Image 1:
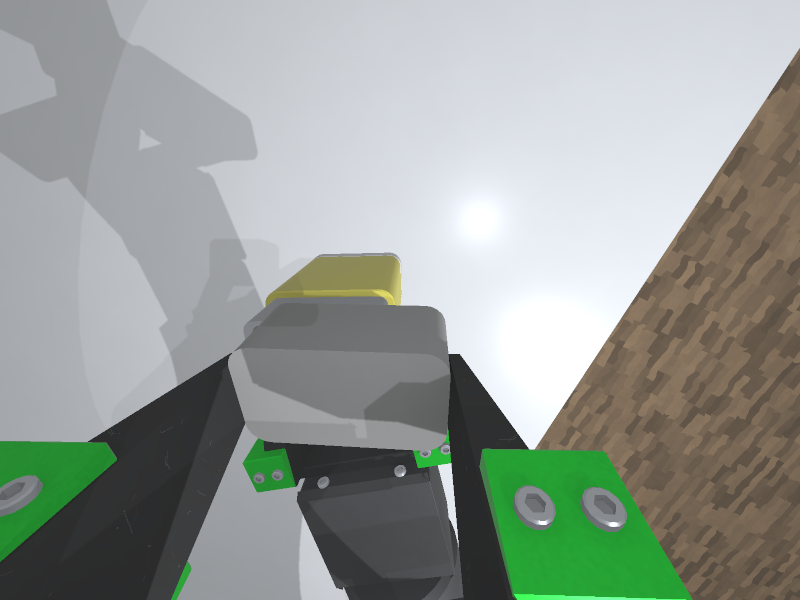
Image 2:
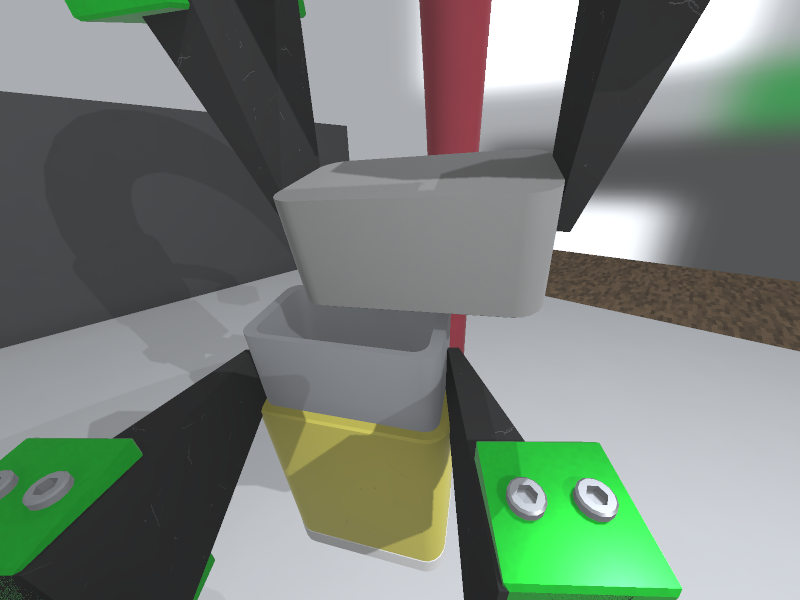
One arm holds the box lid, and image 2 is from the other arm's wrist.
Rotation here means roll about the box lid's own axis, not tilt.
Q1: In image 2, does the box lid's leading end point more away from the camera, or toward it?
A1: away
